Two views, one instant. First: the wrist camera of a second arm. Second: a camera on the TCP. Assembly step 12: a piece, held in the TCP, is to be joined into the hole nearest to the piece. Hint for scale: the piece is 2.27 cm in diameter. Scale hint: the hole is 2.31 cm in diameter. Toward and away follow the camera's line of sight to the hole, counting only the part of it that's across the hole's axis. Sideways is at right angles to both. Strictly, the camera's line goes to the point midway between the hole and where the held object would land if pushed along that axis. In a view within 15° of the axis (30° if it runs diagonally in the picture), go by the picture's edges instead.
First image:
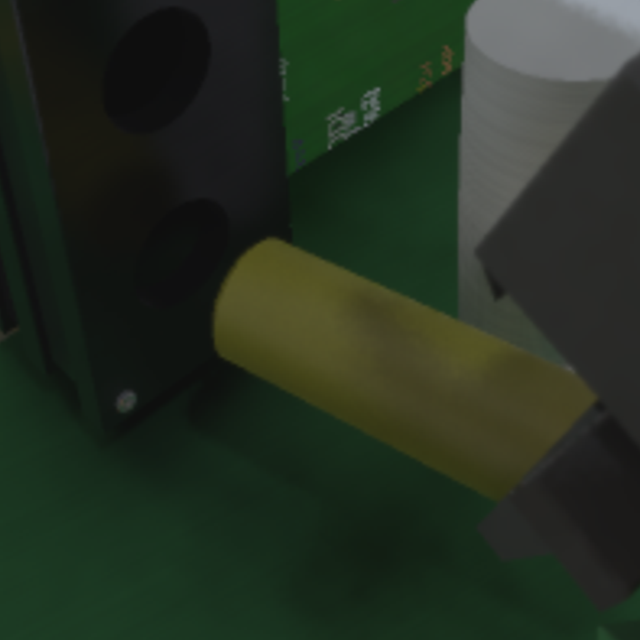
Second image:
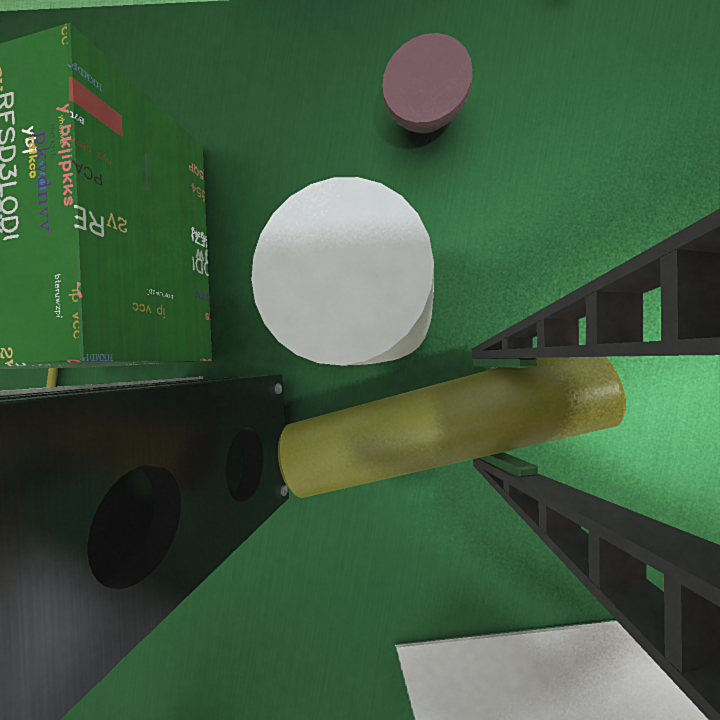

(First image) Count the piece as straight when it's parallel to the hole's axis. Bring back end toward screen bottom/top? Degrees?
Toward screen bottom, 10.2°
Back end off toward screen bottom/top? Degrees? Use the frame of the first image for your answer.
Toward screen top, 10.2°
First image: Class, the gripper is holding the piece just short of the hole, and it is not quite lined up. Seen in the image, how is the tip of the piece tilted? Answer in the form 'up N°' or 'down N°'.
down 10.2°
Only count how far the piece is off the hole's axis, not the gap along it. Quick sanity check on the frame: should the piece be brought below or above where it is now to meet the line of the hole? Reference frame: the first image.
Below
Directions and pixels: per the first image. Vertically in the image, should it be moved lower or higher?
Lower
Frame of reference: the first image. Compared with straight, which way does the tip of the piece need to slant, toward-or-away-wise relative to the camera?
Away from the camera
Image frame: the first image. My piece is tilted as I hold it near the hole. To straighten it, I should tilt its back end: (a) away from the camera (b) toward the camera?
b
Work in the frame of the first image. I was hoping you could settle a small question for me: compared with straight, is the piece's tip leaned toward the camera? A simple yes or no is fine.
Yes
